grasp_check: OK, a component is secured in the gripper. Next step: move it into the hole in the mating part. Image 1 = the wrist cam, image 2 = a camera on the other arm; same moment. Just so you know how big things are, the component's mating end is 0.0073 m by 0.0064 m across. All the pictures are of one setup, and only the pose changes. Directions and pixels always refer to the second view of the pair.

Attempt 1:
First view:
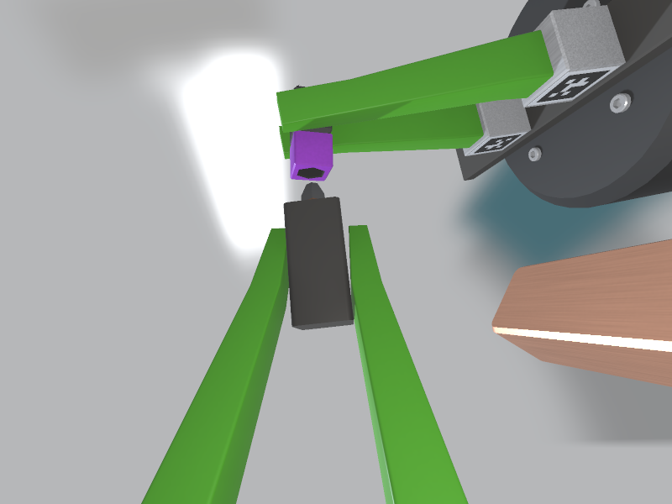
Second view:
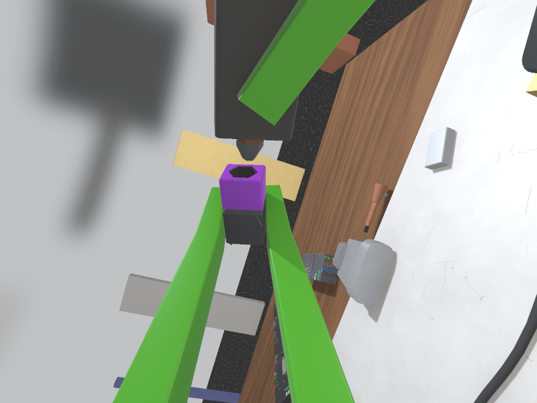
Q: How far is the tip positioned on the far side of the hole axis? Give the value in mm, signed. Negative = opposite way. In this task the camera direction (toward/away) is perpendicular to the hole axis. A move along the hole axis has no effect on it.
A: -0.4
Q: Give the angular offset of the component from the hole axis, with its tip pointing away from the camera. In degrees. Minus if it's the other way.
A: 4
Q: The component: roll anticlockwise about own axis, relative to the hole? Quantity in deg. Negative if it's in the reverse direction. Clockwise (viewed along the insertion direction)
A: 16
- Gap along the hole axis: 4.2 mm

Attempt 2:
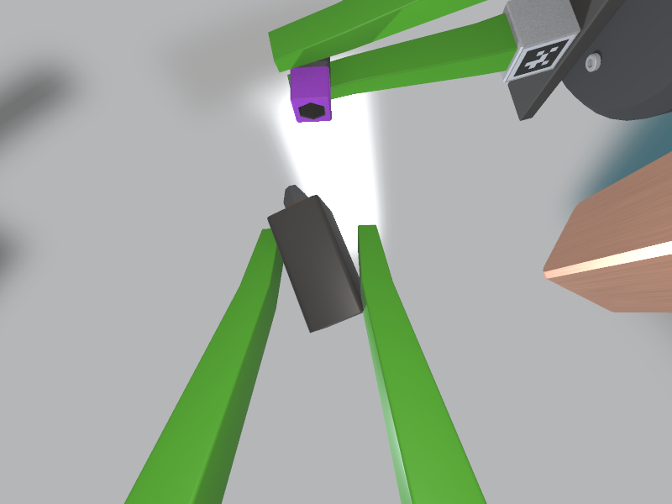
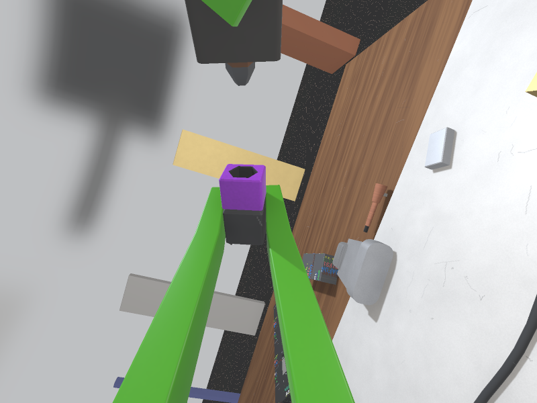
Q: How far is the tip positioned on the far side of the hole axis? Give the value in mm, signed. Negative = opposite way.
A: 6.2
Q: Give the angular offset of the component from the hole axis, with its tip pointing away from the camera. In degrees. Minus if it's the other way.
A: 20
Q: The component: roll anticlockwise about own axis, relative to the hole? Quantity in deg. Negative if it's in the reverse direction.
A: 10
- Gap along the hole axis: 22.7 mm

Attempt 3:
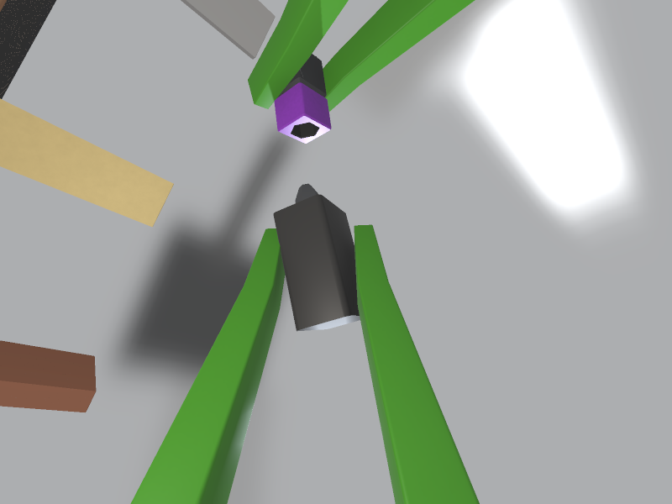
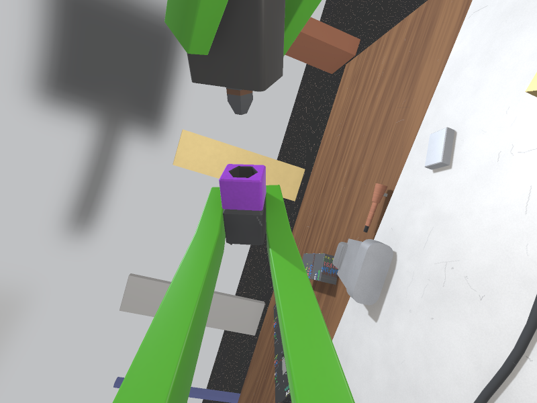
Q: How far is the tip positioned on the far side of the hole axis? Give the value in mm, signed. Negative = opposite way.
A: 2.7
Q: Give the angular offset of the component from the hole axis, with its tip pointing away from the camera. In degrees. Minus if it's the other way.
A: 8
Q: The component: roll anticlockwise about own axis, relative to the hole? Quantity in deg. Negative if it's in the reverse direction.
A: -16
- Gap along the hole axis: 15.9 mm

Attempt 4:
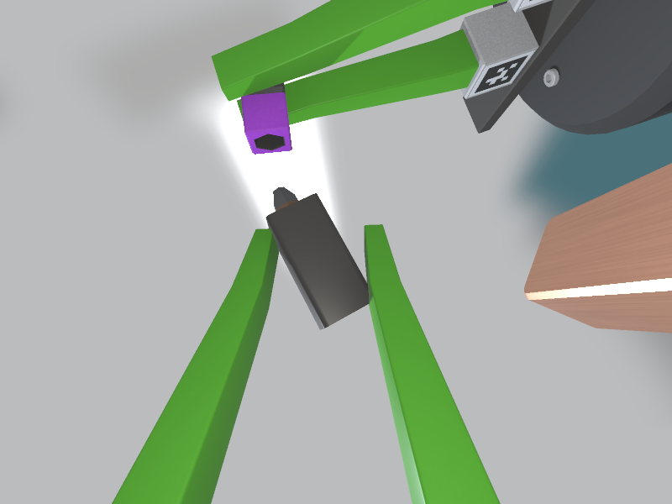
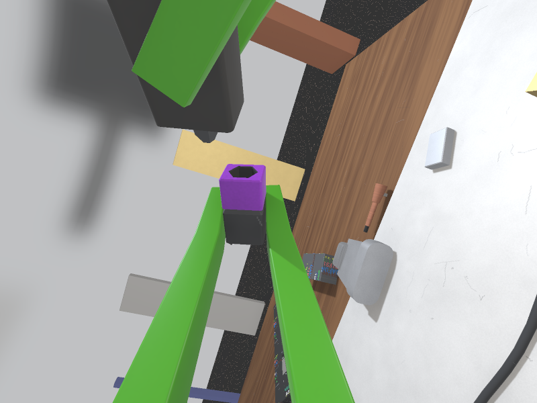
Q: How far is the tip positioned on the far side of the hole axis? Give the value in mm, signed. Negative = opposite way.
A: 2.2
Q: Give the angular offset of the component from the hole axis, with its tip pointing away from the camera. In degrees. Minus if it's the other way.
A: 20
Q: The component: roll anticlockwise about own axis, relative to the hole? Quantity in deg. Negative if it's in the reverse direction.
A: -3
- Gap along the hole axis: 9.5 mm
